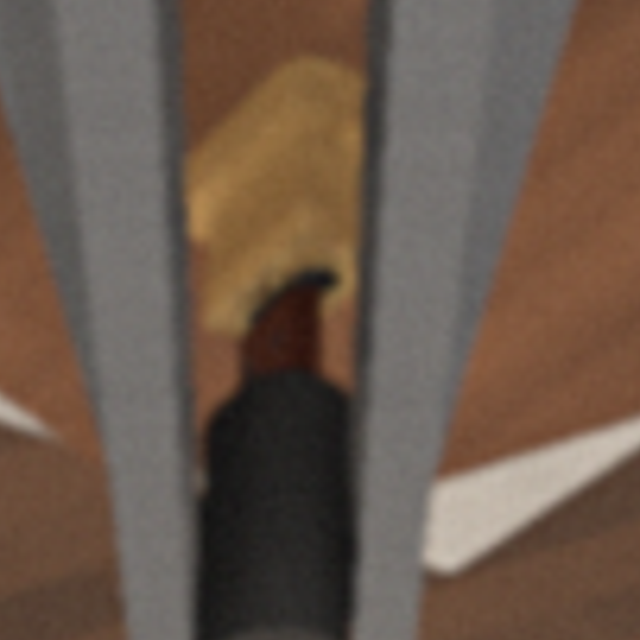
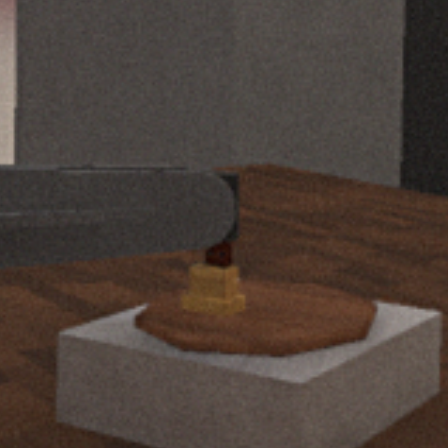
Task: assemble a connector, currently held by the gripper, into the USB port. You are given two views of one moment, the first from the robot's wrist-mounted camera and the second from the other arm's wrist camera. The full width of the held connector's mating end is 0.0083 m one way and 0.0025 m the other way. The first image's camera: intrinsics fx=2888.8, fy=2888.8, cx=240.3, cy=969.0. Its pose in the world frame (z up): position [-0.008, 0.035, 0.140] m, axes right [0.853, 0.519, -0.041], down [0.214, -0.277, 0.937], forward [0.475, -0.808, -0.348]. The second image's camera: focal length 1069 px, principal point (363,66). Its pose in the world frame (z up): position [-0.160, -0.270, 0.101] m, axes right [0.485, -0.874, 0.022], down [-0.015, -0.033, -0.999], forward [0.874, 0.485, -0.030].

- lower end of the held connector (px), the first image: (281,315)
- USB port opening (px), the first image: (292,300)
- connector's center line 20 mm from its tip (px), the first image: (271,599)
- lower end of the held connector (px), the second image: (219,265)
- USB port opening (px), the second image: (214,265)
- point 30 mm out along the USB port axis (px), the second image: (216,153)
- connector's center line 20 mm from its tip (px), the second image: (219,190)
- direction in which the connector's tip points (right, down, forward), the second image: [-0.01, 1.00, 0.02]
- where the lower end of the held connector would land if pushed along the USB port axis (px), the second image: (219,265)
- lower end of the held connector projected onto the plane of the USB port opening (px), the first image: (281,313)
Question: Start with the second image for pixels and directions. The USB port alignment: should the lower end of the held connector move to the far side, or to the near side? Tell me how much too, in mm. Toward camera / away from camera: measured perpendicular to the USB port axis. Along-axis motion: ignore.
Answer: far side, 0.8 mm
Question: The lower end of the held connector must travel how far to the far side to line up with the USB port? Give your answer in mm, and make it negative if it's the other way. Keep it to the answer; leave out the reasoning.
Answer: 0.8
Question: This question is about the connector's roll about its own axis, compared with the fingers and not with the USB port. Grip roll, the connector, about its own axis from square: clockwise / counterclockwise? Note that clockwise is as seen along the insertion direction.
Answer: clockwise
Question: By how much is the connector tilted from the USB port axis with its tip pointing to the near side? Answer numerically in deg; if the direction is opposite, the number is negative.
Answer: 0
